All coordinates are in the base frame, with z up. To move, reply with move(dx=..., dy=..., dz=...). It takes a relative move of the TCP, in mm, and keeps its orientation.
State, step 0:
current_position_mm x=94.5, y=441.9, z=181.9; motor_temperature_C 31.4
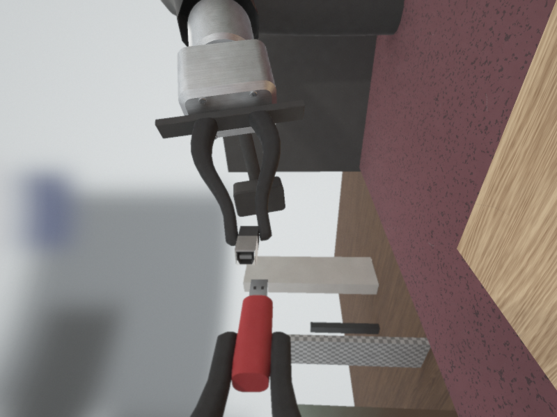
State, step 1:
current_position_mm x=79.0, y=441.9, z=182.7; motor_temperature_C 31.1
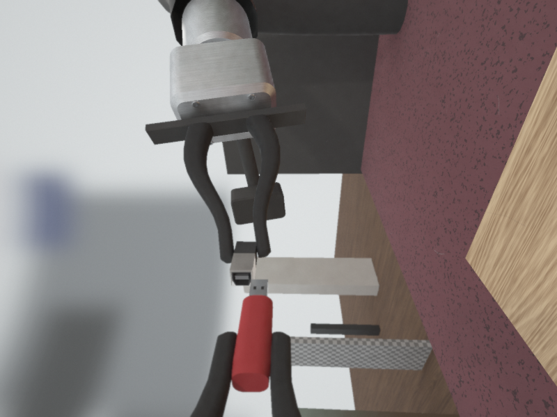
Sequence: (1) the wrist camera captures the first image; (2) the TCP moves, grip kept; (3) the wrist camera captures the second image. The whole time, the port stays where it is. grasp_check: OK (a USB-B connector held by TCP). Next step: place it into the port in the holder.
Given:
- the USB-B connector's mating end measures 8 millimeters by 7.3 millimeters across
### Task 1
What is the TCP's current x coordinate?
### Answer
79.0 mm
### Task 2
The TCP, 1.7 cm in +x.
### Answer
move(dx=17.0, dy=0.0, dz=0.0)
